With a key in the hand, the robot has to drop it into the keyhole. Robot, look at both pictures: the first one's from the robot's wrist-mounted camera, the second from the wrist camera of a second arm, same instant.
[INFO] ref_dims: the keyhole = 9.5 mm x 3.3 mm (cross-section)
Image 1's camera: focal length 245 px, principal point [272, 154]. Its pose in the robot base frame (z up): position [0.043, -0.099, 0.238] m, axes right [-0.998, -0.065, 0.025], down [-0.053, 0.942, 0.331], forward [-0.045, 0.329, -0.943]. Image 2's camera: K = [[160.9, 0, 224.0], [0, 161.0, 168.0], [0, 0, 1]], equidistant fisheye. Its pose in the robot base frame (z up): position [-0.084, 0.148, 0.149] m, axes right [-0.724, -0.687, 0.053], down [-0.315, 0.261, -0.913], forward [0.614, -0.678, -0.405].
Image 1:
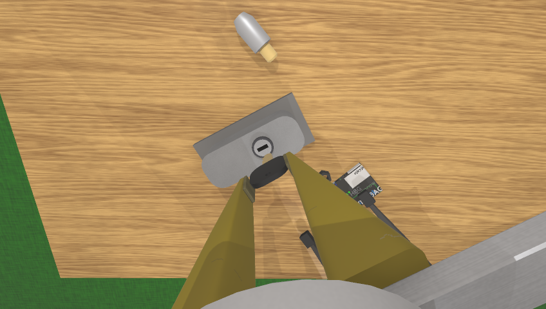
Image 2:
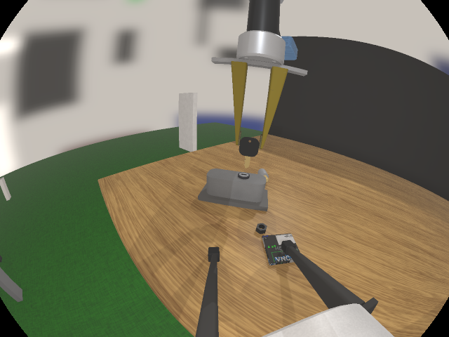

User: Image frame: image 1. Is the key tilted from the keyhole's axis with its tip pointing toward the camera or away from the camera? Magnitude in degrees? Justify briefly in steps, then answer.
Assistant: Tip at [266, 155]
30 mm back along its center line: [268, 170]
If it were straight, that would be at [266, 170]
The difference has a component of 0.8 px toward the camera
At about 1.37 px/mm, that's 0.8 / 1.37 = 0.6 mm
Its tail end leans asin(0.6 / 30) = 1° that way, so its tip points away from the camera
So: 1 degree away
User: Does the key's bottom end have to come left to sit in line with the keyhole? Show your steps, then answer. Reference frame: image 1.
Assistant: Tip at [266, 155], keyhole at [262, 147]
Gap along the axis ≈ 13.1 mm
Pushed straight in, it lands at [266, 150]
Its miss has a component of 4.1 px right
Scale that way ≈ 1.2 px/mm
Offset = 4.1 / 1.2 = 3.4 mm
So: yes
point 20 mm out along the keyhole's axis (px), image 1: [262, 156]
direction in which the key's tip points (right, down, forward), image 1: [-0.06, -0.31, 0.95]
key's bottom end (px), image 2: [245, 167]
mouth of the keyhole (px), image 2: [243, 174]
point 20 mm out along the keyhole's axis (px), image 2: [245, 162]
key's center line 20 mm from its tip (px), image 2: [247, 155]
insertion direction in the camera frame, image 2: [-0.05, 0.91, 0.40]
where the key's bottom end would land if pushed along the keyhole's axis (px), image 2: [244, 175]
